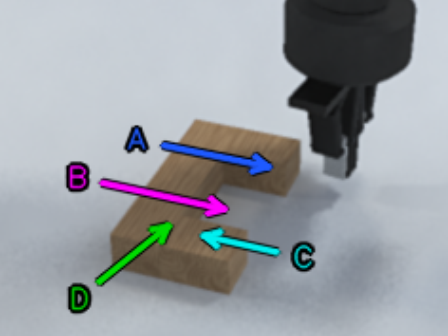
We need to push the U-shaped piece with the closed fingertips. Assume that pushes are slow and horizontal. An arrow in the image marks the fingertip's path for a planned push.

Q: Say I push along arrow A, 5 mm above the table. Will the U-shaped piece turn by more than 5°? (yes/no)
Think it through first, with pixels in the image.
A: The push goes from [163, 145] to [268, 166].
In the image, it goes mostly right.
The center of mass is at [200, 198]. Projected to the push's height, it's at [201, 207].
The push's line passes above the center of mass.
Pushing right, above the center of mass, turns it clockwise.
Answer: yes
